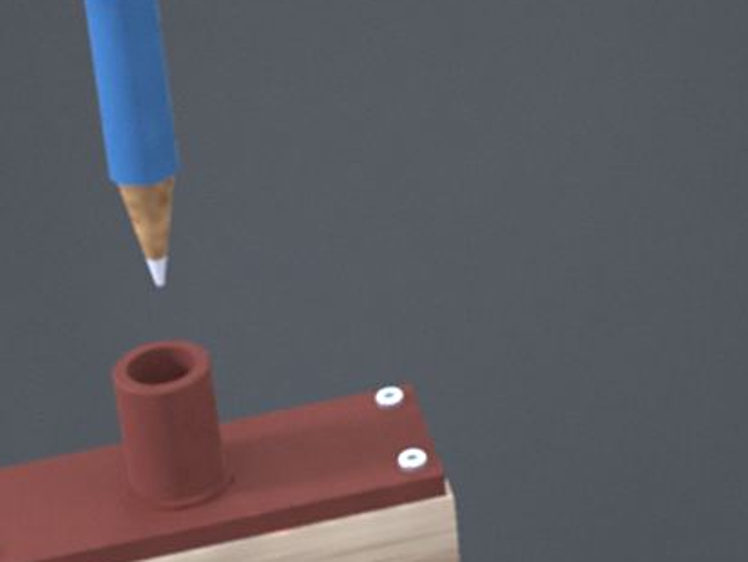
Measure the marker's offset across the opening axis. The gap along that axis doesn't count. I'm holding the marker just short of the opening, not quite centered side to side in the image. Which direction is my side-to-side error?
Rightward.
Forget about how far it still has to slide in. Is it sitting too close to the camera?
No
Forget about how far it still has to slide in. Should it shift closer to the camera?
Yes
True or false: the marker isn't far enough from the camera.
False
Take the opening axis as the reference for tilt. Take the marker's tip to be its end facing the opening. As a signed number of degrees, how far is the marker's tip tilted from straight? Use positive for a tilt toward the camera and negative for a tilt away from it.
+3°
